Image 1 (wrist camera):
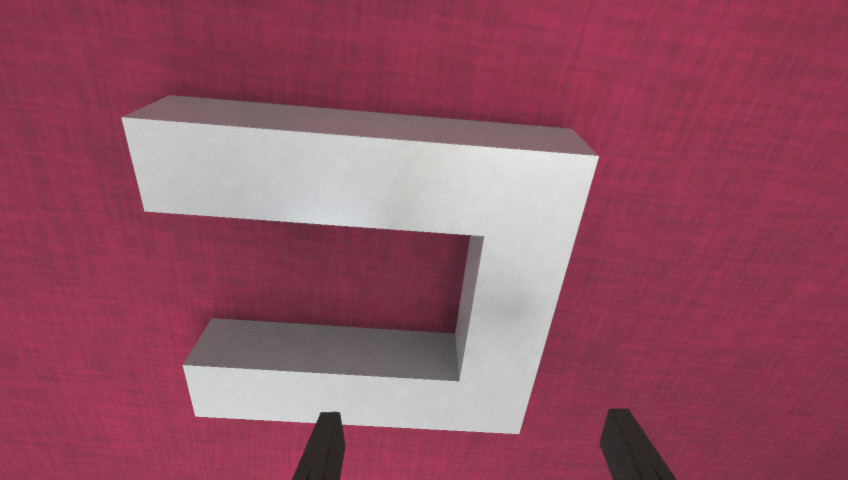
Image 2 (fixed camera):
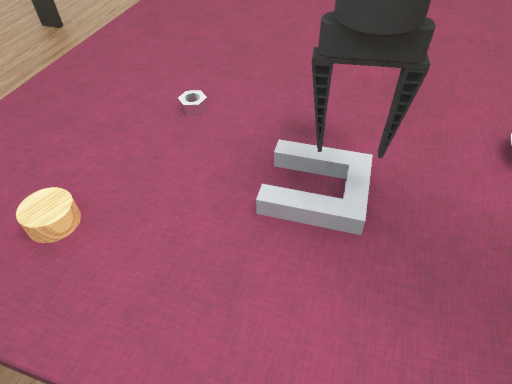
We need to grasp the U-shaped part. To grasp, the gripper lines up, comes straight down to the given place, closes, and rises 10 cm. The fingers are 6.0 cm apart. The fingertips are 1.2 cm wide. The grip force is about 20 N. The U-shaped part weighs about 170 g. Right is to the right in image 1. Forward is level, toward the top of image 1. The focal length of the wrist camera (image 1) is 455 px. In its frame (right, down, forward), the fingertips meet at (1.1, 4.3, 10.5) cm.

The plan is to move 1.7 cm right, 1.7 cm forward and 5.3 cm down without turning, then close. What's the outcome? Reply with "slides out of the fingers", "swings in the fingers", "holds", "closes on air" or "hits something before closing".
holds

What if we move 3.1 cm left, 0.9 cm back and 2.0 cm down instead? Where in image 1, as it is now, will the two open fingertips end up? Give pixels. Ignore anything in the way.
(246, 390) and (461, 388)

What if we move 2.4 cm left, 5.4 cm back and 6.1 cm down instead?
(318, 388) and (466, 386)

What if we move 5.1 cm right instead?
(563, 429) and (824, 426)

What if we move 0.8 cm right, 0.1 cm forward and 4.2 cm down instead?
(390, 310) and (584, 307)

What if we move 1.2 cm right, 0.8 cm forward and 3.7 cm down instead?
(400, 302) and (606, 299)
